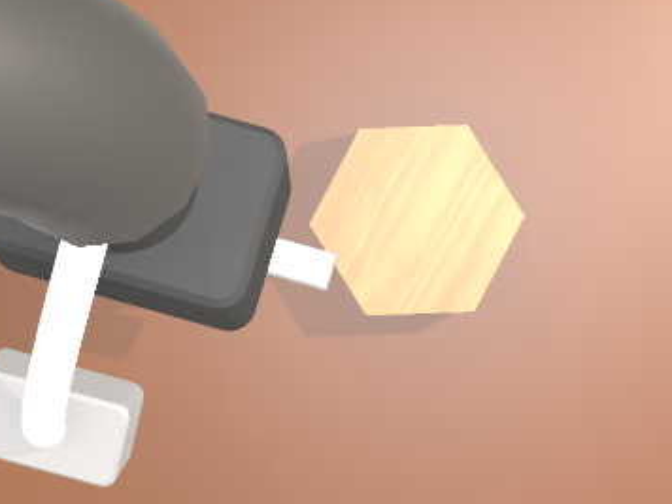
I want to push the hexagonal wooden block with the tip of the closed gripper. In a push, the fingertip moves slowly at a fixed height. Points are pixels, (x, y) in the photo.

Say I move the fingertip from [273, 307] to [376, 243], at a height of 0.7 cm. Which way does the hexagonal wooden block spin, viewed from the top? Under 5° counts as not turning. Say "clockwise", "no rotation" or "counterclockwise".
no rotation
